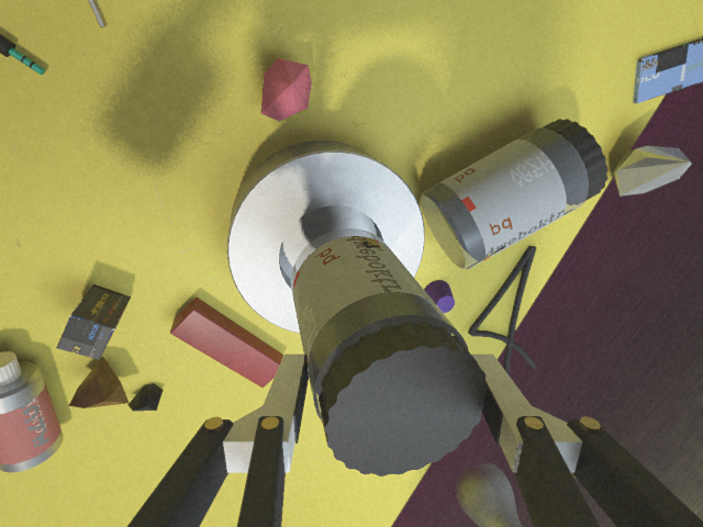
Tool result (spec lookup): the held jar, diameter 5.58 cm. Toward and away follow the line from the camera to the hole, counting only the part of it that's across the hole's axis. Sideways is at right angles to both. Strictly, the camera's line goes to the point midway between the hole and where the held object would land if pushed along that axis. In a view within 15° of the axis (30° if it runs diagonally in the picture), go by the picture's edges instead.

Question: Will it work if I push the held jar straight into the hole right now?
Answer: Yes. It's lined up and straight, so push it straight in.

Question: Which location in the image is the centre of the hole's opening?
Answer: (333, 257)

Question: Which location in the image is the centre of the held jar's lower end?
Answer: (344, 277)

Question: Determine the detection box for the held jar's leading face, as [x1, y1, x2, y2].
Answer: [294, 231, 391, 319]

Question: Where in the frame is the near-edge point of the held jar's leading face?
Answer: (325, 236)

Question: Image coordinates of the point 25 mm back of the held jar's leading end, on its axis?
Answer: (356, 302)

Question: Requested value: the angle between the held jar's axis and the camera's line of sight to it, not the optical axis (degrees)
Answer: 30 degrees

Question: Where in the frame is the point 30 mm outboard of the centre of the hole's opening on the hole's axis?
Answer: (344, 281)

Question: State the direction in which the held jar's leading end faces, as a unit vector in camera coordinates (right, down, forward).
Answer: [-0.23, -0.42, 0.88]

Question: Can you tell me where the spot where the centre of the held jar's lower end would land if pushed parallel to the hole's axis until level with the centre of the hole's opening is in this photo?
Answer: (334, 257)

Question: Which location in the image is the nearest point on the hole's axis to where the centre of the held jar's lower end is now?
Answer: (342, 277)

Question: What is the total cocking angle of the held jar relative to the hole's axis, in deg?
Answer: 0 degrees
